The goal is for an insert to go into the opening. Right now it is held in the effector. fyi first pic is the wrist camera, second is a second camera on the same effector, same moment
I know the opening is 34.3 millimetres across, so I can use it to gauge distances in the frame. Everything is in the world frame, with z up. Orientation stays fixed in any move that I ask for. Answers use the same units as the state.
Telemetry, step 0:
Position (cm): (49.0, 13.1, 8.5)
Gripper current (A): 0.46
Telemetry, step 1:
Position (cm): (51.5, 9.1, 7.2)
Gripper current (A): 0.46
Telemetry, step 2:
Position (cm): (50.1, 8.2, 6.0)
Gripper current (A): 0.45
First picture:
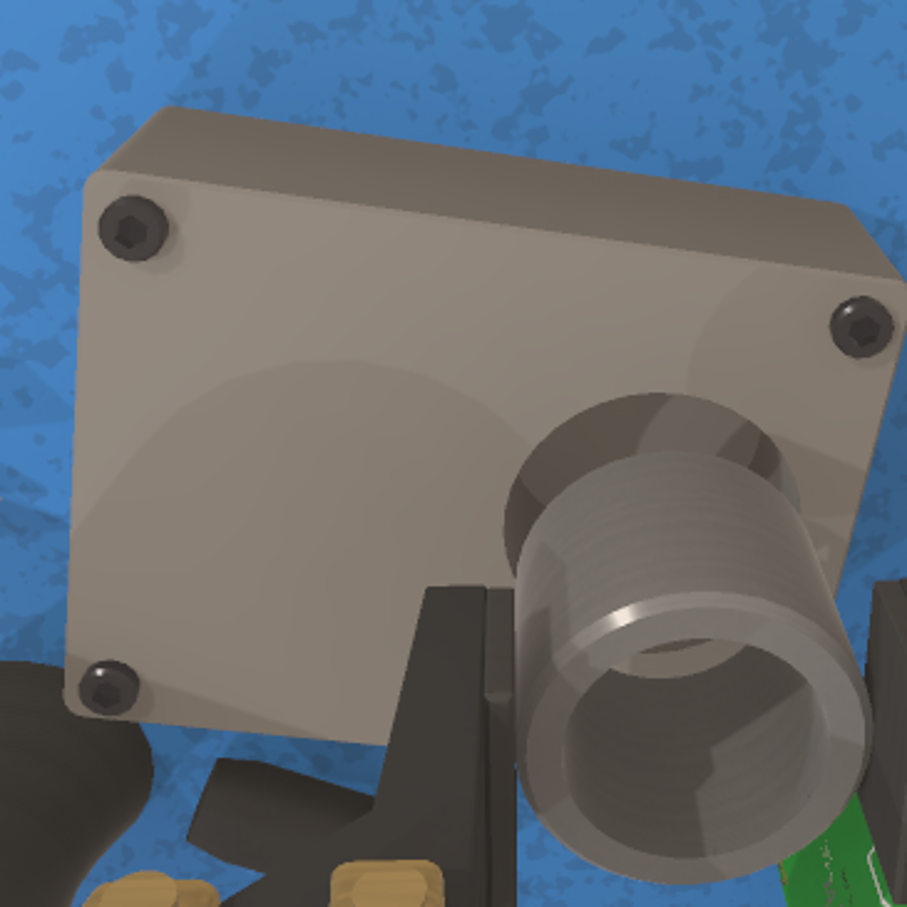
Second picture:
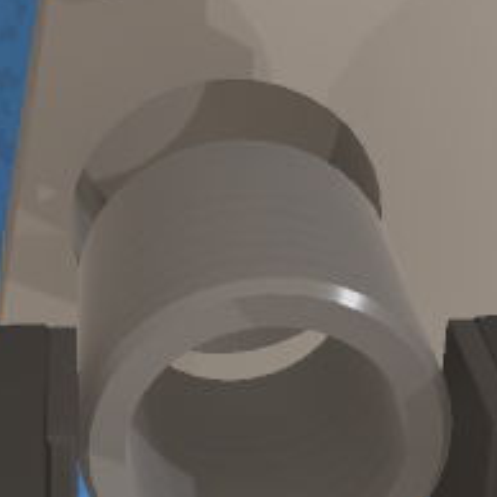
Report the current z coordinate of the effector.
6.0
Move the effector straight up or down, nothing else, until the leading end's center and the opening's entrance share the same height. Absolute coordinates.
(50.1, 8.2, 4.8)
